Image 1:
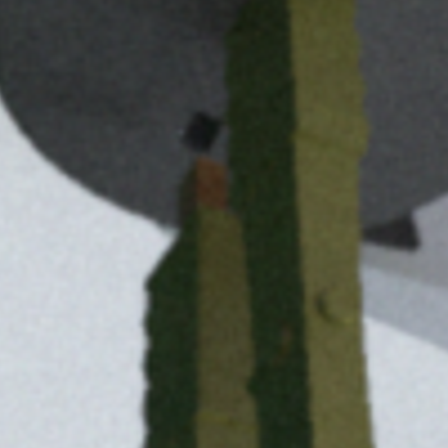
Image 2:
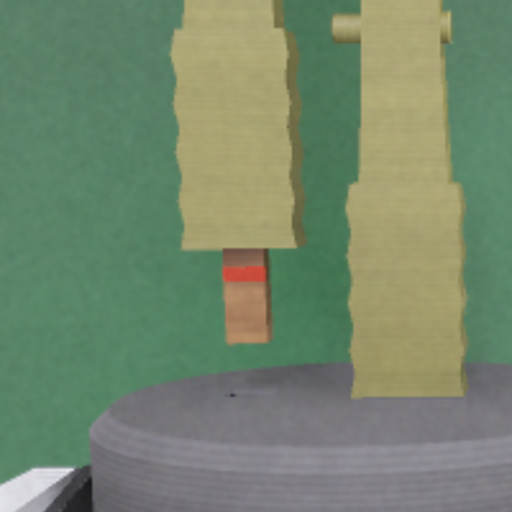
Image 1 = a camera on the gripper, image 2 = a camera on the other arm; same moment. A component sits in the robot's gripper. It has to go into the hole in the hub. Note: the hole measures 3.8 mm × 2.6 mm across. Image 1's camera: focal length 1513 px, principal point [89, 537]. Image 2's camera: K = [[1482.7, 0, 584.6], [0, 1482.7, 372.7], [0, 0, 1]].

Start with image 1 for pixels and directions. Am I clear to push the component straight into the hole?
Yes. It's lined up and straight, so slide it straight in.
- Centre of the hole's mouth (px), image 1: [200, 132]
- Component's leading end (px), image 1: [201, 173]
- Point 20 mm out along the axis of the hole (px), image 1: [203, 325]
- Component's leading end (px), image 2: [250, 341]
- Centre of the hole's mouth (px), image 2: [251, 393]
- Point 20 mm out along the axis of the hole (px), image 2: [243, 165]
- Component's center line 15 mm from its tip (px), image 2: [242, 170]
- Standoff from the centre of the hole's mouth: 4.6 mm
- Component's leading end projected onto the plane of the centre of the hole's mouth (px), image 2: [252, 393]
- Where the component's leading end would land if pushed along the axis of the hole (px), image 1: [200, 132]
